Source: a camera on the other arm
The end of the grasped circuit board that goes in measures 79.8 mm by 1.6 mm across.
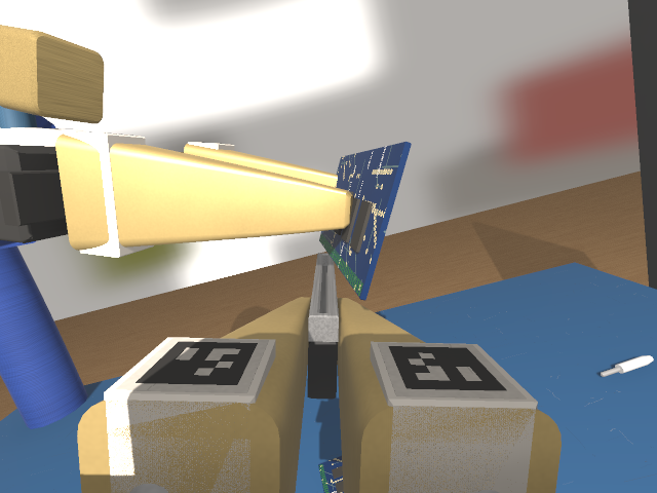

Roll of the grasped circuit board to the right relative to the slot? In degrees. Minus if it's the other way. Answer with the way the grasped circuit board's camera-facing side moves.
9
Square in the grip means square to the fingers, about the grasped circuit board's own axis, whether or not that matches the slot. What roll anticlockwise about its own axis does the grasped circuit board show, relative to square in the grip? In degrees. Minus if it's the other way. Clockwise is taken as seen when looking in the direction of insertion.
22
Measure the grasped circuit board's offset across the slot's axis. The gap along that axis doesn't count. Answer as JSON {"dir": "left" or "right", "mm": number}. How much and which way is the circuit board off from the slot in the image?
{"dir": "right", "mm": 3.8}
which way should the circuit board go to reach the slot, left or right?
left
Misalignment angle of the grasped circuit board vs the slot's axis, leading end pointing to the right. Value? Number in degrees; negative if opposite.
-13
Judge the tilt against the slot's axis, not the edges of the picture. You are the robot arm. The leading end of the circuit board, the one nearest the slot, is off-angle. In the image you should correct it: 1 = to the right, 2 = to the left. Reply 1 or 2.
1
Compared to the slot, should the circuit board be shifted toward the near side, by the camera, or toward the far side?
Toward the far side, 2.8 mm.
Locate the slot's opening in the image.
[324, 274]
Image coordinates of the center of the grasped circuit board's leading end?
[335, 261]
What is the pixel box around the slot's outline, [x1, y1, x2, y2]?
[319, 254, 328, 310]
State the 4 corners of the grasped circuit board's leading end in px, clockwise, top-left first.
[319, 241], [322, 242], [364, 298], [358, 297]
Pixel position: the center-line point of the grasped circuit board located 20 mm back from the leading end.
[349, 208]
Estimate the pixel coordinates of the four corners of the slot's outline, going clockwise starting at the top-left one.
[323, 254], [327, 254], [328, 310], [319, 310]
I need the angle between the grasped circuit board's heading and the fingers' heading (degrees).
100
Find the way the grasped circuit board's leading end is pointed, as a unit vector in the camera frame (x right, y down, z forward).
[-0.25, 0.95, 0.16]
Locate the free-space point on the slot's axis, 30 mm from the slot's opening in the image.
[326, 194]
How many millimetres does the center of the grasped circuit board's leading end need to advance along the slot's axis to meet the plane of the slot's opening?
5.5 mm
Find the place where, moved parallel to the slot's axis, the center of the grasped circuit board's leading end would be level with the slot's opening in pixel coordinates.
[334, 276]
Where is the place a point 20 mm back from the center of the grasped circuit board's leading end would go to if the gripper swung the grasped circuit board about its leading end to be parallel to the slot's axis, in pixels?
[336, 207]
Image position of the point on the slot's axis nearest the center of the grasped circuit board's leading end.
[325, 259]
